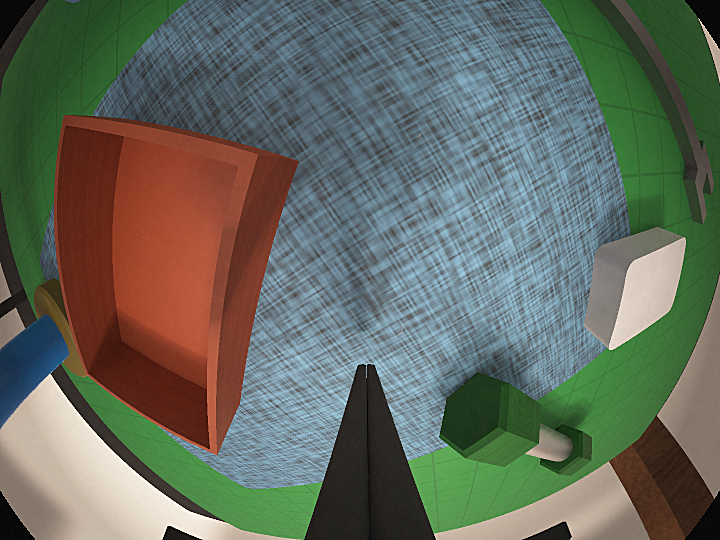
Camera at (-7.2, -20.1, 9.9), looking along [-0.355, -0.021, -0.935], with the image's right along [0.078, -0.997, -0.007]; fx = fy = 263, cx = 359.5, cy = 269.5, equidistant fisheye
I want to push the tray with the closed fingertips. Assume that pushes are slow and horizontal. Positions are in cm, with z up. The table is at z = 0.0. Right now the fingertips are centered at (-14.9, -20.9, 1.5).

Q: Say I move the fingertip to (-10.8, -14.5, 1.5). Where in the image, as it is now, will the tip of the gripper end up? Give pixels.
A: (209, 268)

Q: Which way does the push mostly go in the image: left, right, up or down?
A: left

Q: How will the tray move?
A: It slides, and turns counterclockwise by about 15° (seen from above).
